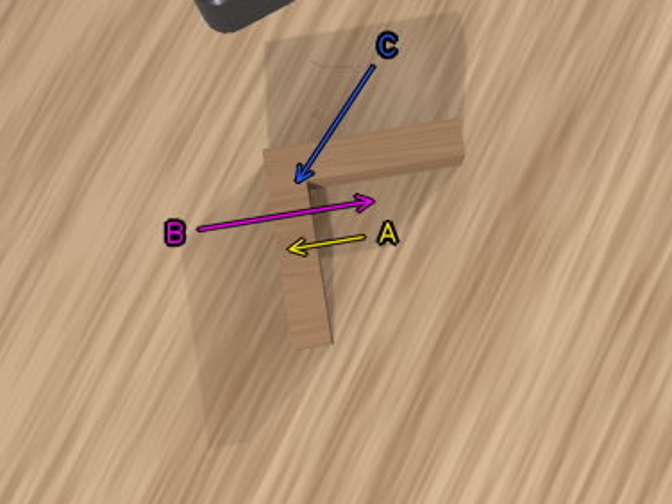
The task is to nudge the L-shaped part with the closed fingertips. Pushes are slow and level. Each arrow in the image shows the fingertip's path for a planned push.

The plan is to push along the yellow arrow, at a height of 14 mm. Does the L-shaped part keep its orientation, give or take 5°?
No.
